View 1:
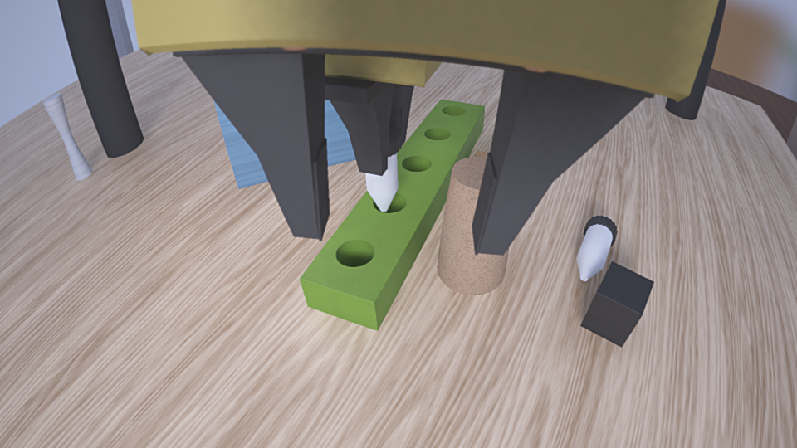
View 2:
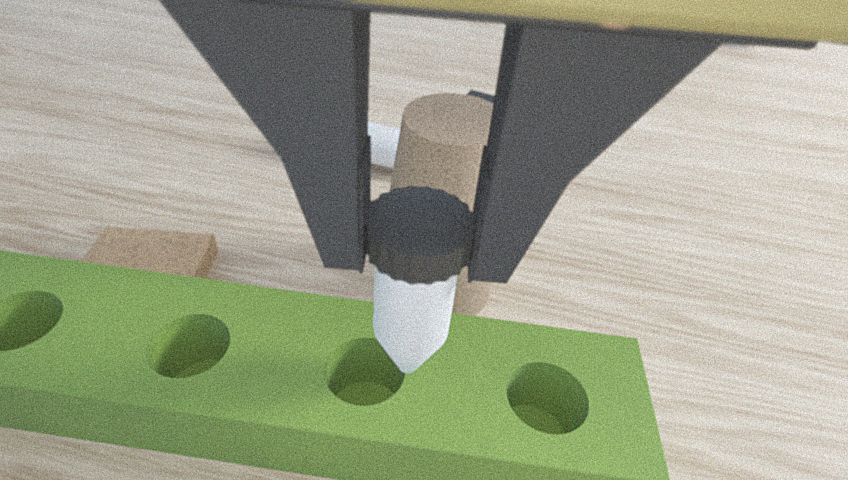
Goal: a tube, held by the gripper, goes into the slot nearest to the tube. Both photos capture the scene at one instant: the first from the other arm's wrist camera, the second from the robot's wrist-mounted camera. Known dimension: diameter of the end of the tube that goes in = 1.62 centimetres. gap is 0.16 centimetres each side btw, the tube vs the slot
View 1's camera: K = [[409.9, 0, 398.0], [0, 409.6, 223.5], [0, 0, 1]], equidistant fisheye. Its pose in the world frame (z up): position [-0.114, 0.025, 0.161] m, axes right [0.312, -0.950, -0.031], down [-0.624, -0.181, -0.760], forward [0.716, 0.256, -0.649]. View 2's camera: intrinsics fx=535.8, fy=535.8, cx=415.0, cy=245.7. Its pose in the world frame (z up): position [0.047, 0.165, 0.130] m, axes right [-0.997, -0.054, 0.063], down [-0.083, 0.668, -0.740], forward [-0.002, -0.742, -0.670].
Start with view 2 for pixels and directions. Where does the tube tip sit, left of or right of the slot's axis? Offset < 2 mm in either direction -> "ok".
Right
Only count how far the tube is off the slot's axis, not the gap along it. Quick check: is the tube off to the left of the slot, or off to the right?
It's off to the right.
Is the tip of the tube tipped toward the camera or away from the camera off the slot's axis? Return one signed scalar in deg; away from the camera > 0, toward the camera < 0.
0
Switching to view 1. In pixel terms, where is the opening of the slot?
[389, 202]
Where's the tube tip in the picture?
[383, 209]
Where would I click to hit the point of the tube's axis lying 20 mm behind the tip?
[381, 178]
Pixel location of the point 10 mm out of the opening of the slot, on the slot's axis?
[389, 187]
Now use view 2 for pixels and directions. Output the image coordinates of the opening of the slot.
[365, 369]
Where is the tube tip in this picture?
[407, 366]
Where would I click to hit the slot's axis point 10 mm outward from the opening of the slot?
[365, 343]
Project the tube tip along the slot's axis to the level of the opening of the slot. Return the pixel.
[406, 372]
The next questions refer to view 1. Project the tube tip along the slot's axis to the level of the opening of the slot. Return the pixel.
[384, 213]
